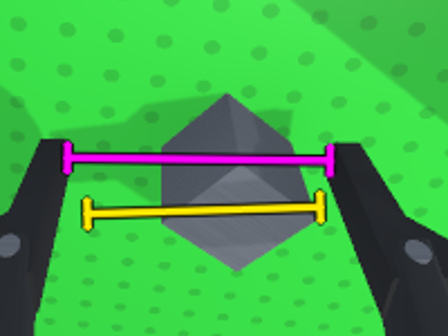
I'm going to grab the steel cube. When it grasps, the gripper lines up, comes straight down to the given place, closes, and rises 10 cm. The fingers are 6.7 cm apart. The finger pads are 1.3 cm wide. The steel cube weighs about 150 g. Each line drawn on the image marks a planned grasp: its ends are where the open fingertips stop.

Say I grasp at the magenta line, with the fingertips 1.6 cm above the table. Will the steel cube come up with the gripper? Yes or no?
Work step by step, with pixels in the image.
Open fingertips: (67, 157) and (330, 160)
Way in: clear.
The fingers overlap it by 1.1 cm from their tips.
They meet a corner or a slope.
That's too steep for friction to hold.
Answer: No
